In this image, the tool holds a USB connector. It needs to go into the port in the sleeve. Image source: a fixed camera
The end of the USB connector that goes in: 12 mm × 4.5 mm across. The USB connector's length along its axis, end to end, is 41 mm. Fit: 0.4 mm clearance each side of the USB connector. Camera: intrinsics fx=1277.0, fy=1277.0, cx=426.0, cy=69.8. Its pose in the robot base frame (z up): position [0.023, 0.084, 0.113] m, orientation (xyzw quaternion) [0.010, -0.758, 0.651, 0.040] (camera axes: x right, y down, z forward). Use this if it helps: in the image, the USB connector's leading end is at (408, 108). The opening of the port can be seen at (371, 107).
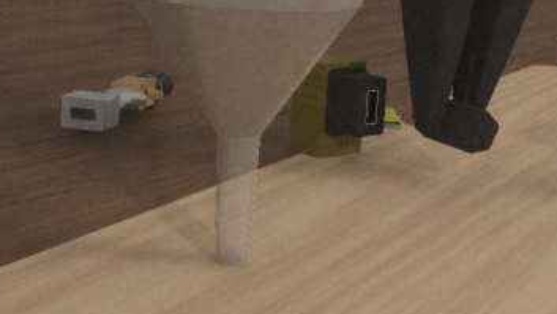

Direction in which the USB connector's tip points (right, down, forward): [-0.76, -0.24, 0.61]
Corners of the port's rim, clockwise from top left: (368, 91), (377, 90), (375, 122), (365, 124)
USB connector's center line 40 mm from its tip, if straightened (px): (488, 127)
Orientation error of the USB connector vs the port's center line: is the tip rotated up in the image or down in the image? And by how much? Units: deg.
Up, 4 degrees
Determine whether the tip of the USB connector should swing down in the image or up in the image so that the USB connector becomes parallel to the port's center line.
Down
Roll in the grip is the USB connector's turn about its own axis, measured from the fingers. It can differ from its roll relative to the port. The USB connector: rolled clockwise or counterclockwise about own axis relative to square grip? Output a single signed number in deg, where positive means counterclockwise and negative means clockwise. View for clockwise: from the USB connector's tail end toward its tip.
-22
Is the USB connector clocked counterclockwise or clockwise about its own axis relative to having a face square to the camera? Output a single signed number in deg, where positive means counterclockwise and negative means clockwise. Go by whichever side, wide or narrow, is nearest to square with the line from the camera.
-12
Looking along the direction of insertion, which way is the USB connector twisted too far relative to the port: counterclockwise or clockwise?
clockwise
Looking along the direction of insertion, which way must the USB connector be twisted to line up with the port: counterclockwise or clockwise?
counterclockwise
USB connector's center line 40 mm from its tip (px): (490, 136)
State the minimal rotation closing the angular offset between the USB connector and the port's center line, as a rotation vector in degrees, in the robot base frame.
[4, 4, -3]
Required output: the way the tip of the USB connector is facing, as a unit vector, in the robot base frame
[0.74, -0.66, 0.09]
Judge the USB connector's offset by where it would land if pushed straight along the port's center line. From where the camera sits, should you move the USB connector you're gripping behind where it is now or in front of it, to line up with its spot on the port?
In front
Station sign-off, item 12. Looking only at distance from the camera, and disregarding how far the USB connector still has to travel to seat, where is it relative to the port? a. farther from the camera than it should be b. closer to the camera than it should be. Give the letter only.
a
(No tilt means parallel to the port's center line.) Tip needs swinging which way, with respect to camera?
Away from the camera.
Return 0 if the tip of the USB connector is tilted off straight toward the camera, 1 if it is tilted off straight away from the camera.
0
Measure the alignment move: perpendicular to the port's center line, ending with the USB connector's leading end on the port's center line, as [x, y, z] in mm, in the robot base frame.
[2.7, 2.7, -2.2]
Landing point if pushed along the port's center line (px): (378, 101)
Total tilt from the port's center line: 6 degrees
